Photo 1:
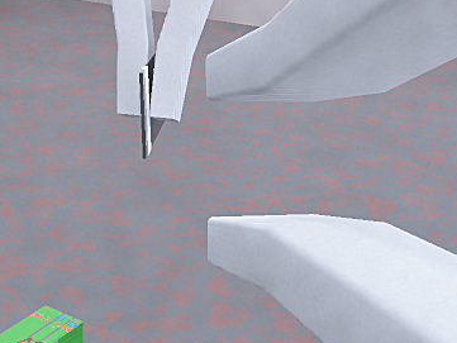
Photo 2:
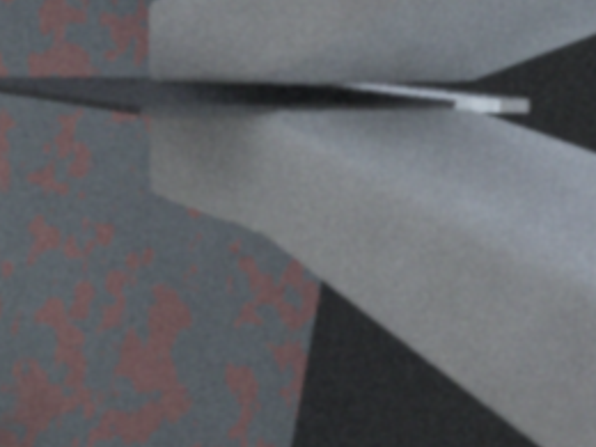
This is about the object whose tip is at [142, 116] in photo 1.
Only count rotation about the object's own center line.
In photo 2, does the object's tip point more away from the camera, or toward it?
Away
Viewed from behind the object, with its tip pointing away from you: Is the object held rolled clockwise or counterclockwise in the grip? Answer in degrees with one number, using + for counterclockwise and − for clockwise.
-6
